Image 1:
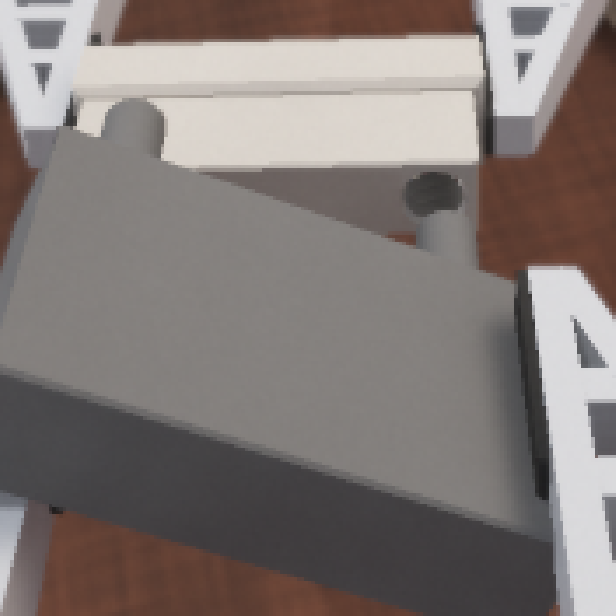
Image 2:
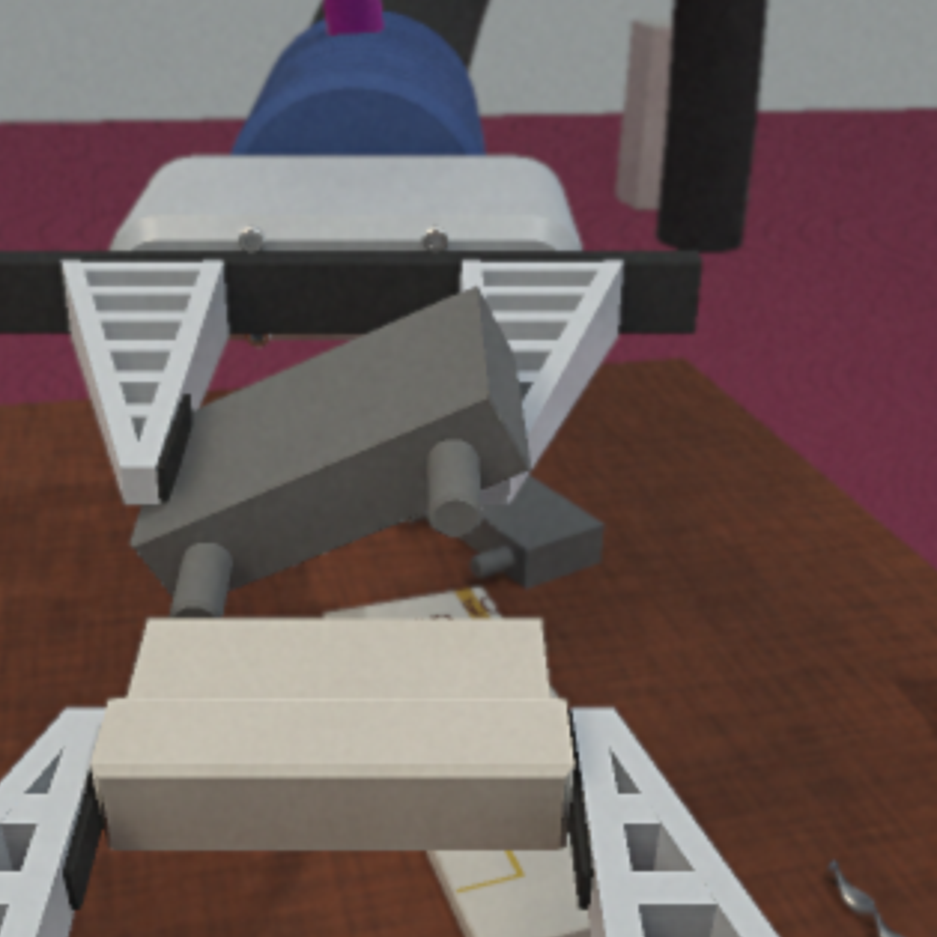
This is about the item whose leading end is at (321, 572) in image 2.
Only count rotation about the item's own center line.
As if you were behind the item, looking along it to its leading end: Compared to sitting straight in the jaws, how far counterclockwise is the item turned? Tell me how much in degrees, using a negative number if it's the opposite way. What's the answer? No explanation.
-27
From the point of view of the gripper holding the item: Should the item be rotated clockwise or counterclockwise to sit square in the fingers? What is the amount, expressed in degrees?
27° counterclockwise
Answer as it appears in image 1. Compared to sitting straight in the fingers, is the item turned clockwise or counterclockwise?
Clockwise
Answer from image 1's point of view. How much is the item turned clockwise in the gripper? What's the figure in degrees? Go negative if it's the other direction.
27
